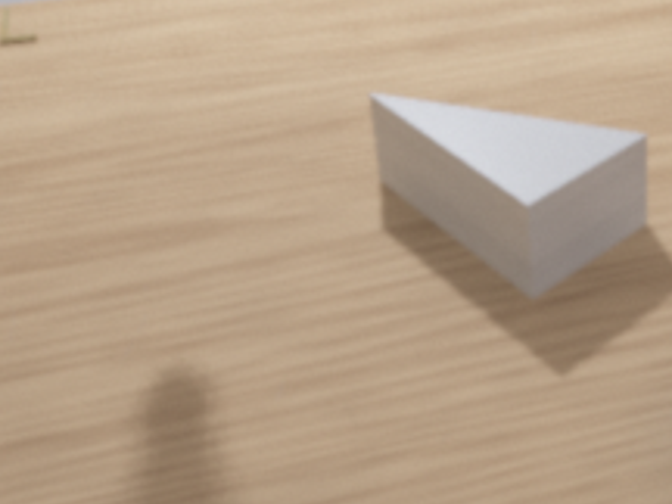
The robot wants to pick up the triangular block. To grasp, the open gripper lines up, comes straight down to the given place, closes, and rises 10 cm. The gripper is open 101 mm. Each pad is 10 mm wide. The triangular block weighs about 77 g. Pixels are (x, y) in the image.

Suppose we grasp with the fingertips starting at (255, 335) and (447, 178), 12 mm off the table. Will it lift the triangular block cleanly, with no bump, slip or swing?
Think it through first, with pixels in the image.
Way in: a finger hits the triangular block at (458, 125).
Answer: No.
